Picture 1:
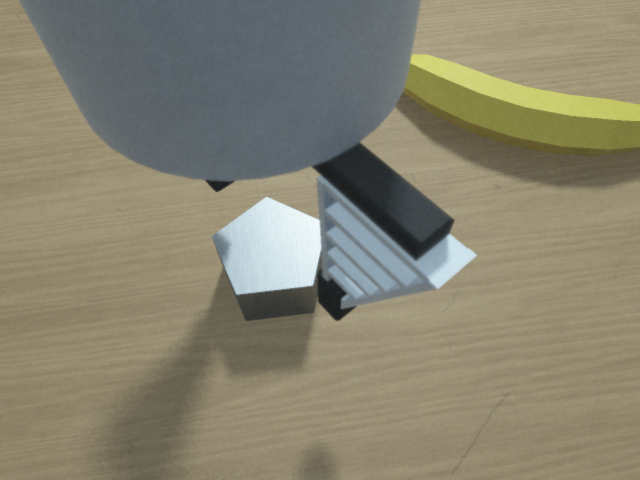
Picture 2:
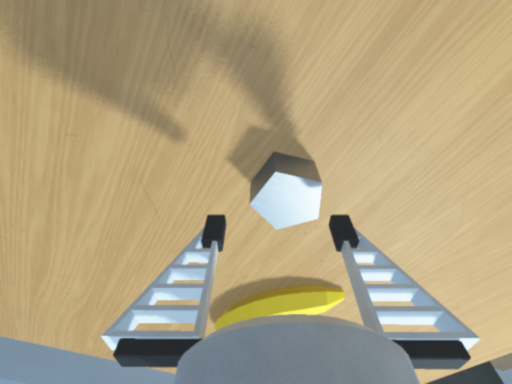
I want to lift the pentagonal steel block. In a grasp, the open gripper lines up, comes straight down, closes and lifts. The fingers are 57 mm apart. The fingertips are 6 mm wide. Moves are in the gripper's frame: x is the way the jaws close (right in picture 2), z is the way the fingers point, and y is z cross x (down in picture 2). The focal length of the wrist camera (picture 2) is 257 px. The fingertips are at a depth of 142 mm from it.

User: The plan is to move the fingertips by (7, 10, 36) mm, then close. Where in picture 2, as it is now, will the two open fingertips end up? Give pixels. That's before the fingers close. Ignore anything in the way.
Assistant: (242, 195) and (325, 195)

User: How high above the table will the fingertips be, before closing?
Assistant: 8 mm

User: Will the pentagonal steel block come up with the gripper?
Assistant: Yes.
